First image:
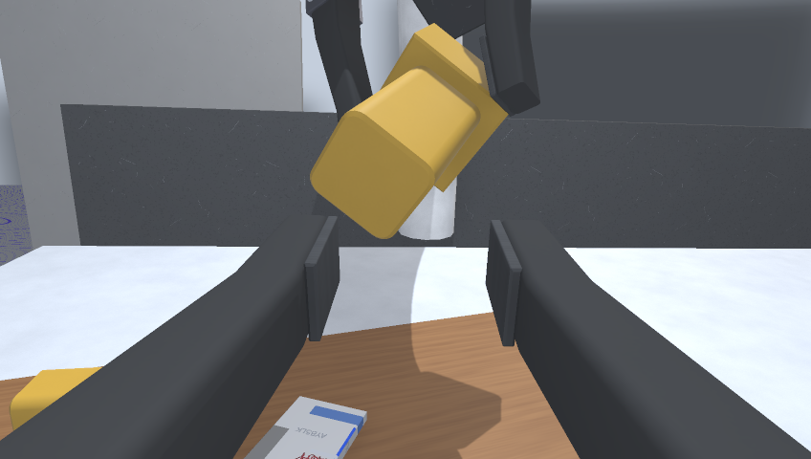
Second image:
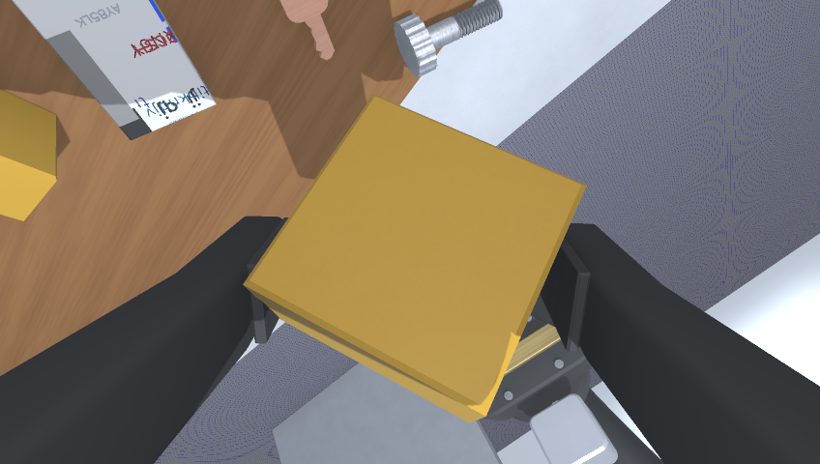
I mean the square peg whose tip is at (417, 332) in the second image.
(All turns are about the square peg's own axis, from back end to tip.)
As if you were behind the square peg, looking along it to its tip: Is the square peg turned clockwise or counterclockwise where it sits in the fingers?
clockwise

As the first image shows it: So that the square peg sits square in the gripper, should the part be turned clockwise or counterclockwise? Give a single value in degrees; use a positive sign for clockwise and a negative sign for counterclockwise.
26

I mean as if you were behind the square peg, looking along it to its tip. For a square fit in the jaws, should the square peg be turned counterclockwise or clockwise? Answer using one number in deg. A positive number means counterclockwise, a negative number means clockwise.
26
